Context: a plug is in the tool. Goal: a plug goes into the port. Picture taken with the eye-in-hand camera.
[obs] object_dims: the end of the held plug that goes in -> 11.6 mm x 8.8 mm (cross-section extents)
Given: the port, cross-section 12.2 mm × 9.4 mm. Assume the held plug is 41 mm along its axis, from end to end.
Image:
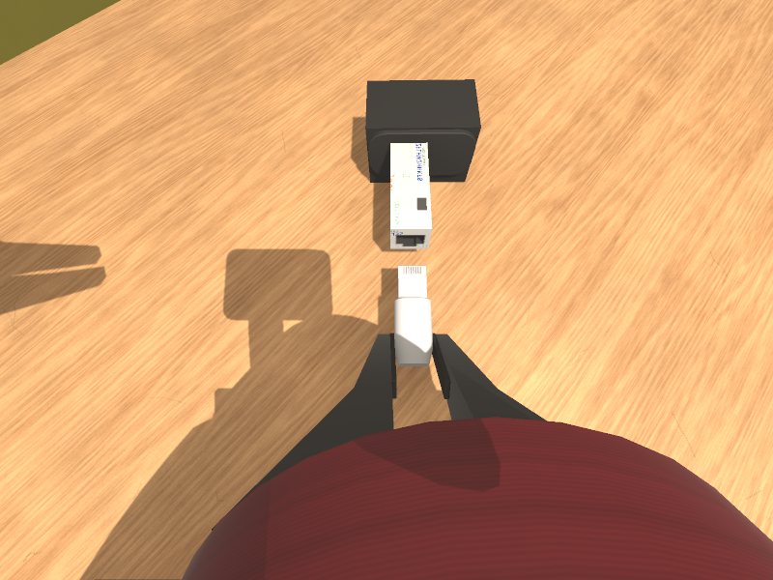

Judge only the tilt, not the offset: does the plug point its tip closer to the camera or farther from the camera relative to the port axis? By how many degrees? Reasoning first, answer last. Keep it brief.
If it were straight, the plug would be seen about 64° from end-on
It's seen about 68° from end-on
Its rear end leans 68 - 64 = 4° farther from the camera, so its tip points closer to the camera
Final answer: 4 deg closer

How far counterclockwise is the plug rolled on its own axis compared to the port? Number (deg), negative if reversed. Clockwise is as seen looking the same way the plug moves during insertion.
-1
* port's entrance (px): (410,239)
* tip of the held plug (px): (411,268)
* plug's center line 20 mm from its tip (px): (412,313)
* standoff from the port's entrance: 14.4 mm
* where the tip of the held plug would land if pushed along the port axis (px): (410,238)
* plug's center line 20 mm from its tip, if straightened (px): (412,312)
